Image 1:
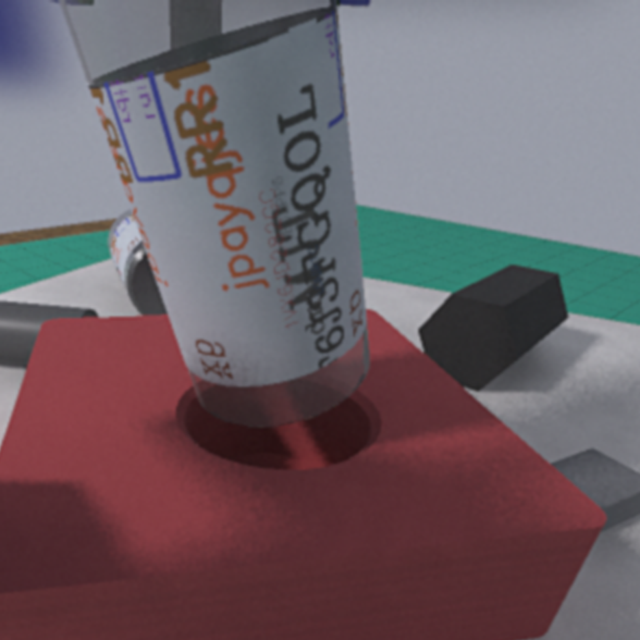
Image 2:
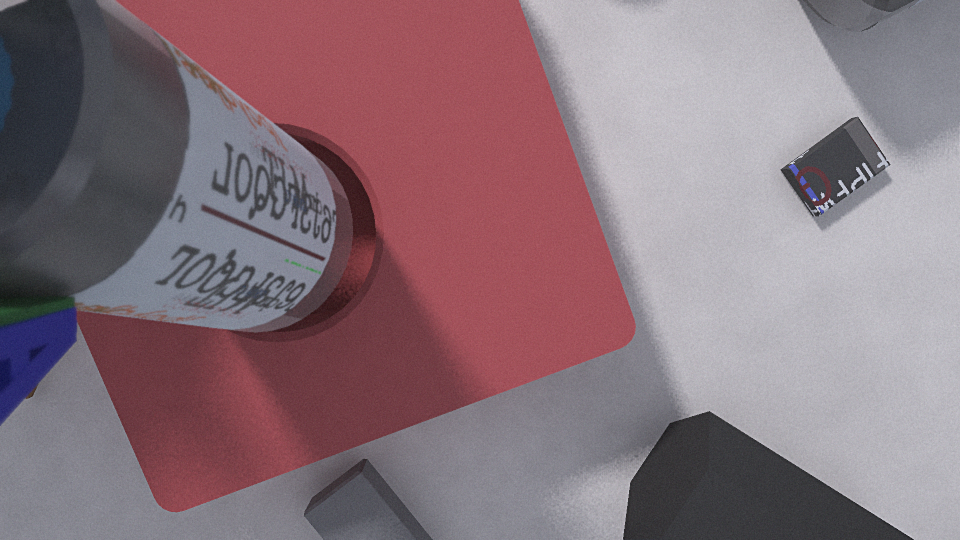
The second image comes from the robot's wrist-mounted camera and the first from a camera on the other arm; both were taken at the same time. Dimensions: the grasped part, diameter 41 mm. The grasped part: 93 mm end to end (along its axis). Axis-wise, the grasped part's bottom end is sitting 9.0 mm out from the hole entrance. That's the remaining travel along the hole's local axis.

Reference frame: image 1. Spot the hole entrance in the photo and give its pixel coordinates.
(277, 410)

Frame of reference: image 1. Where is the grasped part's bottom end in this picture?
(281, 376)

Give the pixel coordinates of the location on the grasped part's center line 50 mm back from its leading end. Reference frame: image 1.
(230, 146)

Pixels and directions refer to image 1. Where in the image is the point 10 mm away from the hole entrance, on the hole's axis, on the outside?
(280, 373)

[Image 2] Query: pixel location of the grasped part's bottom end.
(264, 237)

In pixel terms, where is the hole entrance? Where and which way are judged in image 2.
(274, 234)

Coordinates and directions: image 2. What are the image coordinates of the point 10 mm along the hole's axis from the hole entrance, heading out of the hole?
(261, 236)

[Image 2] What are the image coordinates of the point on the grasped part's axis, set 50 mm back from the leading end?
(115, 175)

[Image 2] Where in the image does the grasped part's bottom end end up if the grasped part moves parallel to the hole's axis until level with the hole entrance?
(275, 235)

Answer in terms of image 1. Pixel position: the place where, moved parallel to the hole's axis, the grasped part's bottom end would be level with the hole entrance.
(279, 409)

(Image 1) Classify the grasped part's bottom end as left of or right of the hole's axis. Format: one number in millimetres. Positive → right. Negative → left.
0.3

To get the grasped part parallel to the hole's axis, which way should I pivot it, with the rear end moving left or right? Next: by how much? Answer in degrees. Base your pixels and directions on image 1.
Right, 14.3 degrees

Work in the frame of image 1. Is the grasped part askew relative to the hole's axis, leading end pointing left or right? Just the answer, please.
Right

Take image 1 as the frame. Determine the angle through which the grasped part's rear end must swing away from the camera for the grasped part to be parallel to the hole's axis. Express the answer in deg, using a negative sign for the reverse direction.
8.5

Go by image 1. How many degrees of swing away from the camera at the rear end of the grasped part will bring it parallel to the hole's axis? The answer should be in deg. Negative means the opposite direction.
8.5

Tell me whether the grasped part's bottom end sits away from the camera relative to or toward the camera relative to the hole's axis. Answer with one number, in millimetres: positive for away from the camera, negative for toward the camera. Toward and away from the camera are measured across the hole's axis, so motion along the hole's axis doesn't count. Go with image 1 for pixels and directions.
0.4
